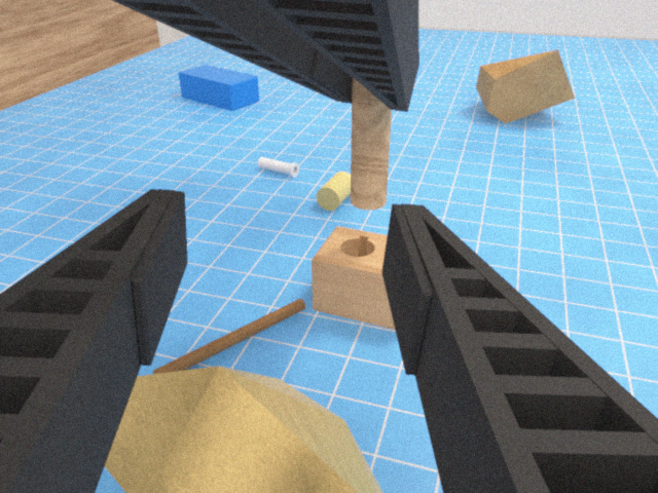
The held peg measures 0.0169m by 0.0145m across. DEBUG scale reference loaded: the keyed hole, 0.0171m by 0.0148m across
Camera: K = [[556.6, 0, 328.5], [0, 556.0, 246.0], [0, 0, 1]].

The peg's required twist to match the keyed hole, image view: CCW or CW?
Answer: CCW
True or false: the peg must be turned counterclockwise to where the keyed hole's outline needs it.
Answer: True
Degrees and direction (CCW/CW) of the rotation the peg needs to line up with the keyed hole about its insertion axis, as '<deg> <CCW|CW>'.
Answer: 6 CCW
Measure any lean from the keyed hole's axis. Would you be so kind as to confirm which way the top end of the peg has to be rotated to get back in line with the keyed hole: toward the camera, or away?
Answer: Away
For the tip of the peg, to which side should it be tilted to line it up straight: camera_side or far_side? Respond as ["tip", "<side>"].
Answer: ["tip", "camera_side"]
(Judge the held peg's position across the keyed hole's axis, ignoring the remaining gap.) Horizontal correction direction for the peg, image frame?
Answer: left
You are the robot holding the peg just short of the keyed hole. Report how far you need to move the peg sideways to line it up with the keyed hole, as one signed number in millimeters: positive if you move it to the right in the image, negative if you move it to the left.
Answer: -3.8 mm
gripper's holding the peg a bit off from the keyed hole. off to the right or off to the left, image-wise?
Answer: to the right
